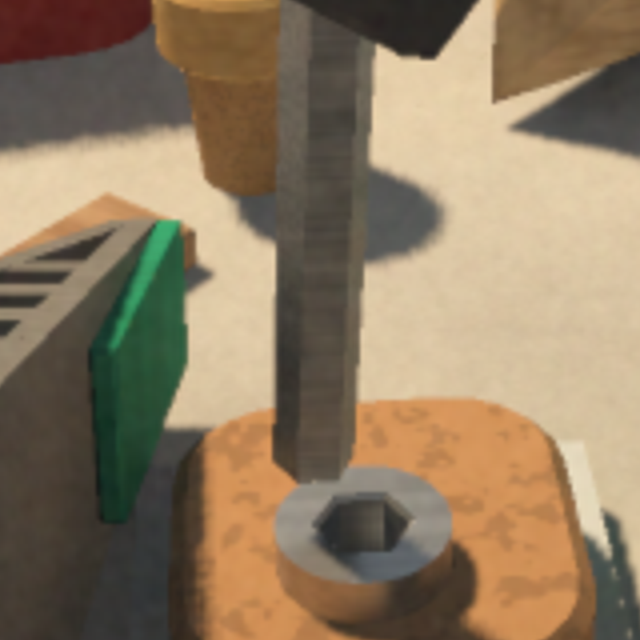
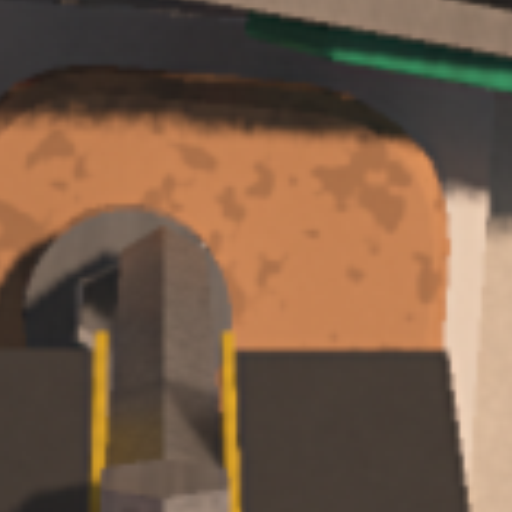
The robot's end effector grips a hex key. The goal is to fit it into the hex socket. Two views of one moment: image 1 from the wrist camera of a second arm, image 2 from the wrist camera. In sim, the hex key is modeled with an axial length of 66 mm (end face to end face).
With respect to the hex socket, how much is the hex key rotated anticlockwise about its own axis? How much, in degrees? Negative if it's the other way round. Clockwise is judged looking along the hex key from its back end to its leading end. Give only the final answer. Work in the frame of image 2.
+5
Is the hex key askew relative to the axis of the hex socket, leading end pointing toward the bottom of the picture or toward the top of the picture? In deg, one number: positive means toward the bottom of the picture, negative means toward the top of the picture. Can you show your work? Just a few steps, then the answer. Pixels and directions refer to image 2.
Leading end at [163, 273]
50 mm back along its center line: [164, 476]
If it were straight, that would be at [226, 412]
The difference has a component of 64.1 px toward the bottom of the picture
At about 21.79 px/mm, that's 64.1 / 21.79 = 2.9 mm
Its back end leans asin(2.9 / 50) = 3° that way, so its leading end points toward the top of the picture
So: -3
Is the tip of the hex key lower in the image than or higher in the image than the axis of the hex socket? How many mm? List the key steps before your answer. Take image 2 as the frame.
Leading end at [163, 273], hex socket at [127, 317]
Gap along the axis ≈ 4.9 mm
Pushed straight in, it lands at [159, 263]
Its miss has a component of 53.1 px toward the top of the picture
Scale that way ≈ 15.26 px/mm
Offset = 53.1 / 15.26 = 3.5 mm
So: 3.5 mm higher
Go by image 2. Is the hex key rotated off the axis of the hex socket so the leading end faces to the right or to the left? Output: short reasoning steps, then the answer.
Leading end at [163, 273]
50 mm back along its center line: [164, 476]
If it were straight, that would be at [226, 412]
The difference has a component of 62.2 px to the left
At about 20.89 px/mm, that's 62.2 / 20.89 = 3.0 mm
Its back end leans asin(3.0 / 50) = 3° that way, so its leading end points to the right
So: right
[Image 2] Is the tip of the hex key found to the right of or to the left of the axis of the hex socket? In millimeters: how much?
2.1 mm right
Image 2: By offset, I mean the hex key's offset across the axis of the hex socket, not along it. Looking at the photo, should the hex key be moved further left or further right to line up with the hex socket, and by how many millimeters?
Further left, 2.1 mm
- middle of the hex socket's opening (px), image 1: [363, 522]
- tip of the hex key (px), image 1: [313, 461]
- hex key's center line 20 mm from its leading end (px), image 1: [320, 252]
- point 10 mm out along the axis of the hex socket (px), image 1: [360, 421]
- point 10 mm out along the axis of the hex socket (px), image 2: [135, 340]
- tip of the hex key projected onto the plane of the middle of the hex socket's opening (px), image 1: [315, 509]
